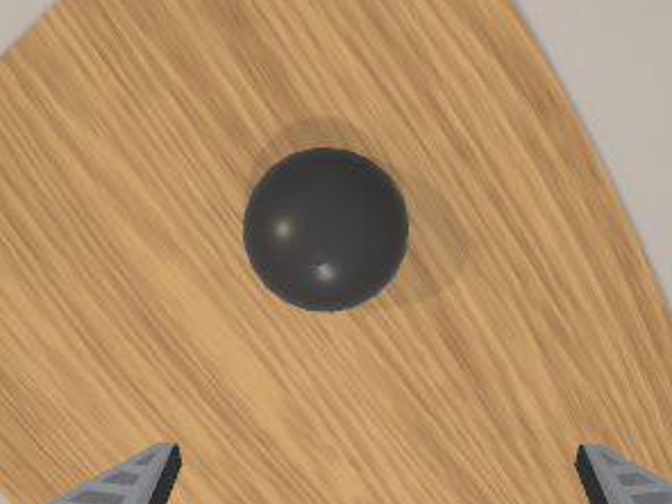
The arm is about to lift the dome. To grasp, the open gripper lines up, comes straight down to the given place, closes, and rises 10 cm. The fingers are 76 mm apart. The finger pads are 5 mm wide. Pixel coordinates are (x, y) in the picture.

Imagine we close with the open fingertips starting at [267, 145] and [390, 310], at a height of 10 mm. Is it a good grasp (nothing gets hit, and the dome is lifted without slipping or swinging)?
Yes
